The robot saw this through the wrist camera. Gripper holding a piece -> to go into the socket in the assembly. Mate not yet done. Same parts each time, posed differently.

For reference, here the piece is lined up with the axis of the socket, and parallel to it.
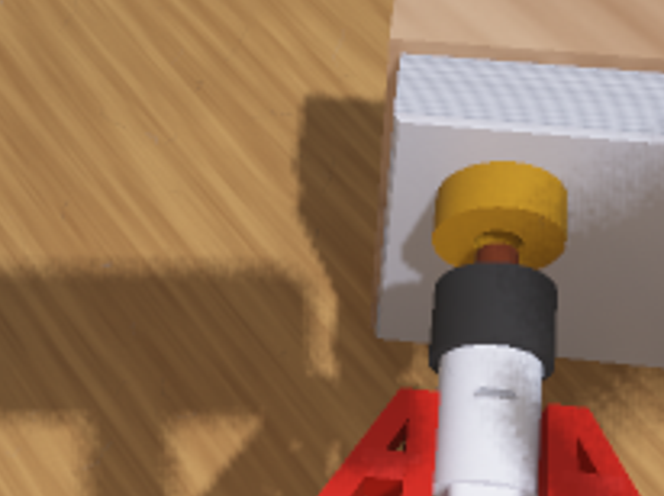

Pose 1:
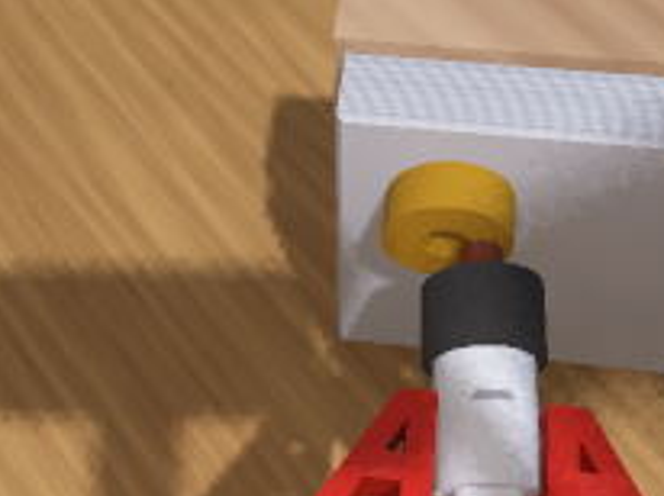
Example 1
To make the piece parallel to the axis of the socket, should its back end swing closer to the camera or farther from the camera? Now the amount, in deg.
2 degrees closer

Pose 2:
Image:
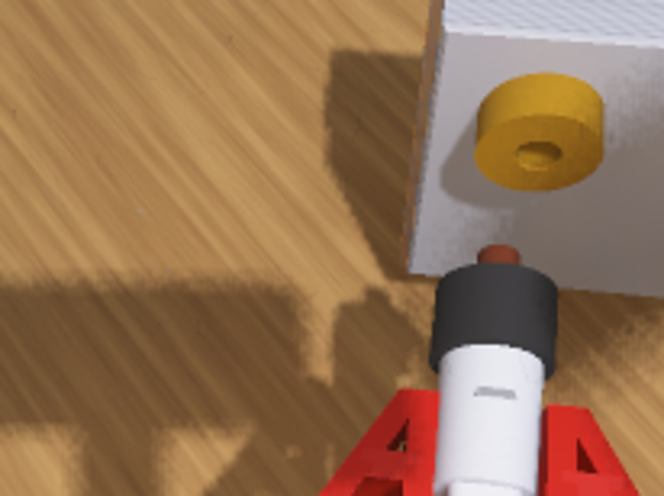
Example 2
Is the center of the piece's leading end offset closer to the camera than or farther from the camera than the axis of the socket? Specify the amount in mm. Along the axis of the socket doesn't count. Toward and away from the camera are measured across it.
0.9 mm closer
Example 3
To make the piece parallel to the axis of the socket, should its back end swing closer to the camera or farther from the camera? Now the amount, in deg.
1 degree farther
